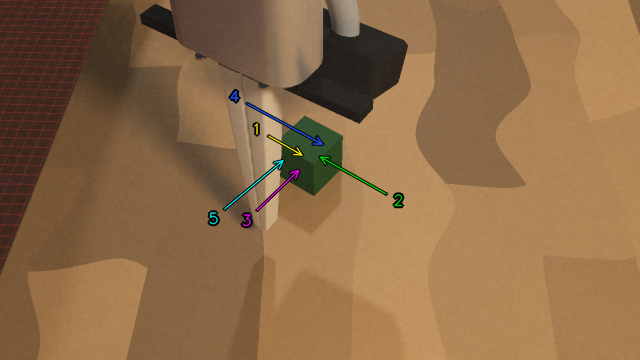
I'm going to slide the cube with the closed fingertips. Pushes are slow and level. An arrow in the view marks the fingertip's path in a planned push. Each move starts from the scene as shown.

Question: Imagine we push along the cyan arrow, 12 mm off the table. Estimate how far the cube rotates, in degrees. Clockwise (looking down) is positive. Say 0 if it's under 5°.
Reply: 13

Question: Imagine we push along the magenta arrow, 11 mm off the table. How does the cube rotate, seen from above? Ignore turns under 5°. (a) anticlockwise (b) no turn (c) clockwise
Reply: b

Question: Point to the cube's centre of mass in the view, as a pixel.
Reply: (309, 155)

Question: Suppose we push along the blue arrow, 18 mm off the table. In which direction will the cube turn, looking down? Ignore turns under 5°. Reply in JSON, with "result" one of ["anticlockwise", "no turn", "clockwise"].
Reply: {"result": "clockwise"}
